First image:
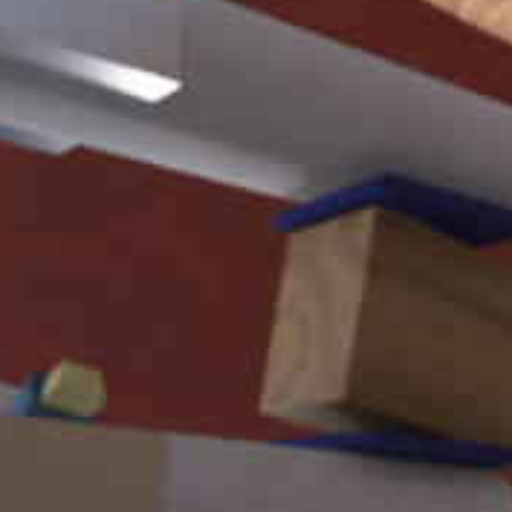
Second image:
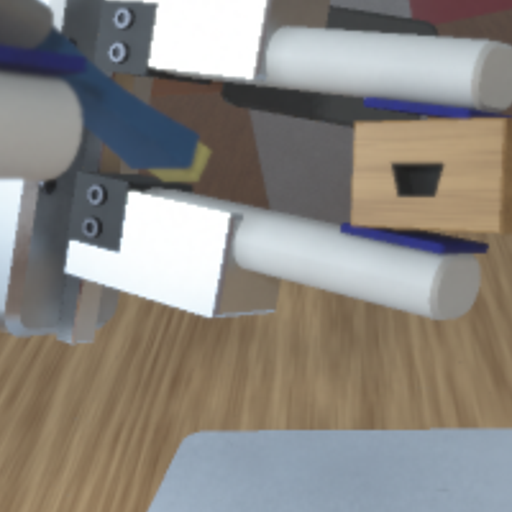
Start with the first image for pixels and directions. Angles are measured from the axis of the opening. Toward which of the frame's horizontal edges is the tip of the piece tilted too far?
Toward the top edge
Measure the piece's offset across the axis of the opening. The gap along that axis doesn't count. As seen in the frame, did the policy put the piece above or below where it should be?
Above
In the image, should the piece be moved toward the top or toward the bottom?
Bottom
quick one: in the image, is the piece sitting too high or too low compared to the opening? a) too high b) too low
a
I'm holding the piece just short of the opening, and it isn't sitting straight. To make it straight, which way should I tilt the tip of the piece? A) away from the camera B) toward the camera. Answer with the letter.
B
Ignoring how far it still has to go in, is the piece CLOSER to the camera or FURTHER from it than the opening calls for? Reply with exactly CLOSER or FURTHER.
CLOSER
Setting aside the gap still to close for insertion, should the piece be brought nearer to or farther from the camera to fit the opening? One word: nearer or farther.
farther
